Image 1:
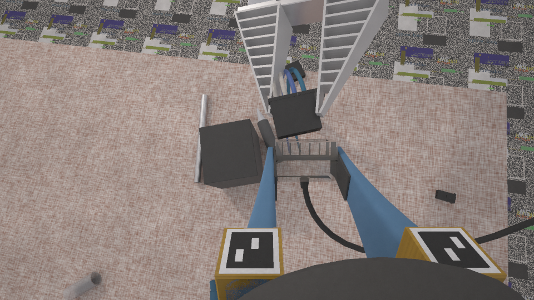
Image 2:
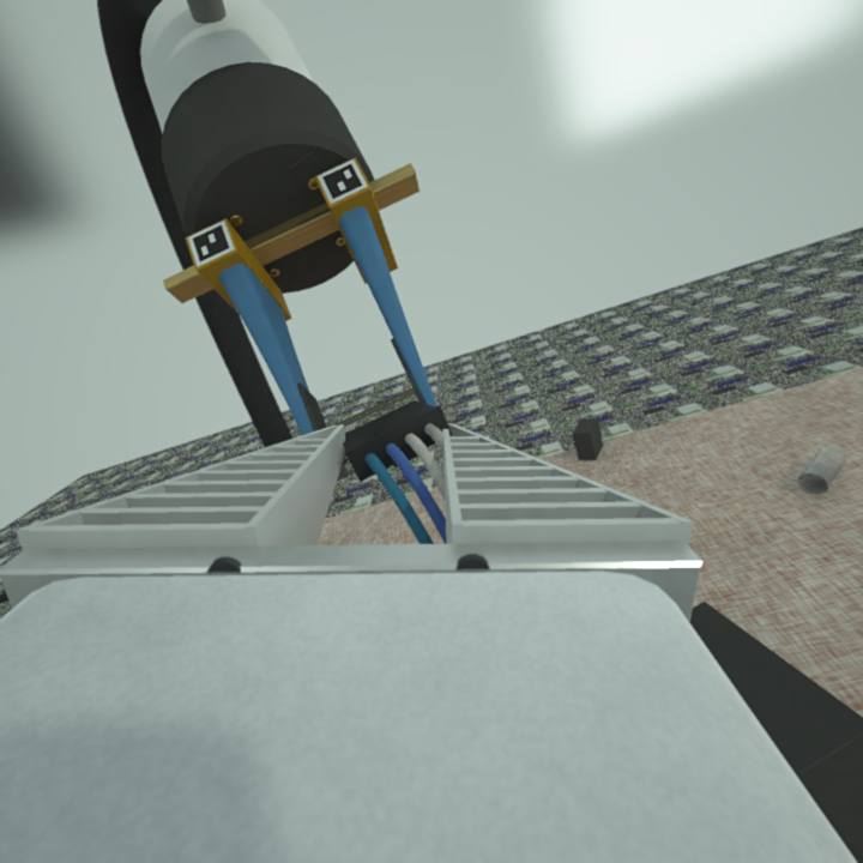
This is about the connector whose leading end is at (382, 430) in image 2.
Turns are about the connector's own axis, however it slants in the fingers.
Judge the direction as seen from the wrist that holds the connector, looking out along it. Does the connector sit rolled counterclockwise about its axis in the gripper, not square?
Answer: yes
